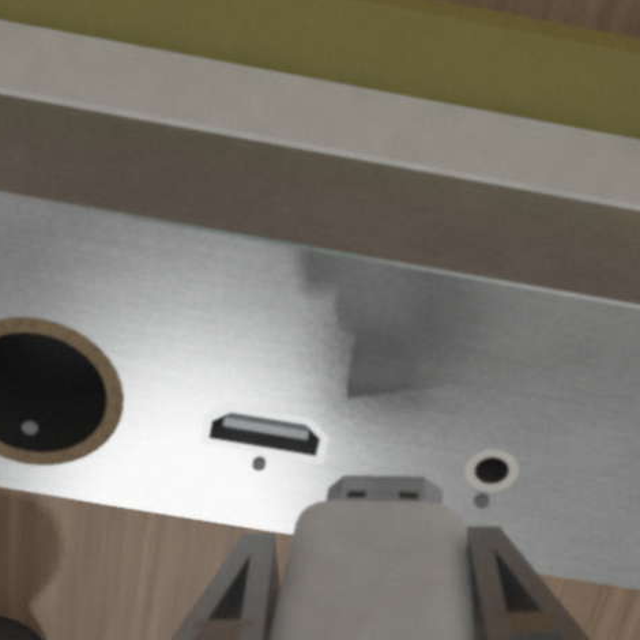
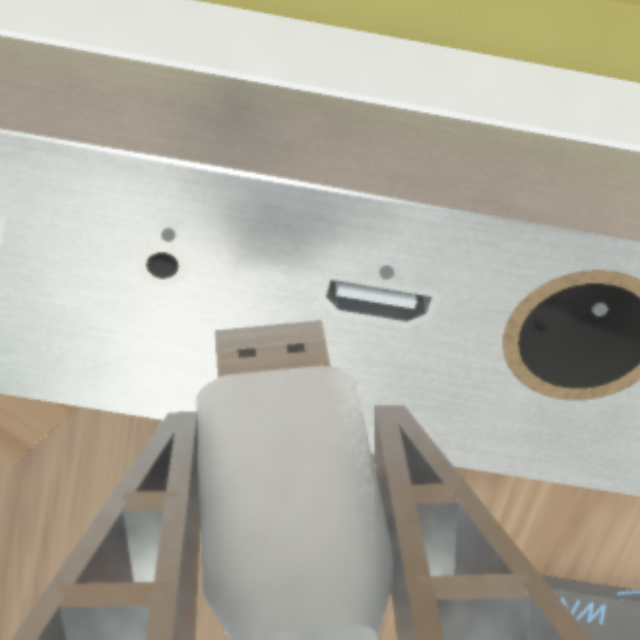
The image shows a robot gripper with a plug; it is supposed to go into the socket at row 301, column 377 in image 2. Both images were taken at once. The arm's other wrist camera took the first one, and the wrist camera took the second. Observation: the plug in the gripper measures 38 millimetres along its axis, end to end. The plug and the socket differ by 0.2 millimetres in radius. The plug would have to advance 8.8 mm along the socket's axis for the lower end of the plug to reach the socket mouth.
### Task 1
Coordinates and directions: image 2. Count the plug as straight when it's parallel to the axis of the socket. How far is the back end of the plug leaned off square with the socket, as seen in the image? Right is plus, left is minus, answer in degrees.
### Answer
4°

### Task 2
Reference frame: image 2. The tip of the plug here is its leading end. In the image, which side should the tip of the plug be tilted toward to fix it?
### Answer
Right

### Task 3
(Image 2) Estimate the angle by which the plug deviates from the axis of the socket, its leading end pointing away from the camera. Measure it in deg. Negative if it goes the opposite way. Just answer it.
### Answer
-10

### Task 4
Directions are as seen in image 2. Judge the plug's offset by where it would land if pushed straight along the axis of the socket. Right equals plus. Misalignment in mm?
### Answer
-15.0 mm

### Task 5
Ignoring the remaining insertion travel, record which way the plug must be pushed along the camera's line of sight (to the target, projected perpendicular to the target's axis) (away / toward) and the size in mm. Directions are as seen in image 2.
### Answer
Away, 3.2 mm

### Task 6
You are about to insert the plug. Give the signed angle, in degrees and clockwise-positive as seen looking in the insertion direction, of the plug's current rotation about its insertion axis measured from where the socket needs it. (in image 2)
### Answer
-14°

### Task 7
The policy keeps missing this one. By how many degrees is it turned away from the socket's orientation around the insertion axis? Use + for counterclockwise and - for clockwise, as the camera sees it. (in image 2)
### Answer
14°
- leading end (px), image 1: (384, 490)
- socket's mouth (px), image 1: (265, 432)
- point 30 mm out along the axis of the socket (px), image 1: (246, 624)
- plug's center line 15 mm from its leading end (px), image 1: (378, 570)
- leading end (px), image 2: (268, 335)
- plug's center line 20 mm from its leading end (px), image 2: (286, 477)
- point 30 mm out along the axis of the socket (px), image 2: (408, 479)
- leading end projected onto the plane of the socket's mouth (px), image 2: (267, 292)
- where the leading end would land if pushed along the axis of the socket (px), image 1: (382, 443)

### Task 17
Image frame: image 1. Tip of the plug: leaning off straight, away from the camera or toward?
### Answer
Away

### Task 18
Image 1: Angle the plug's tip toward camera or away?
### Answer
toward
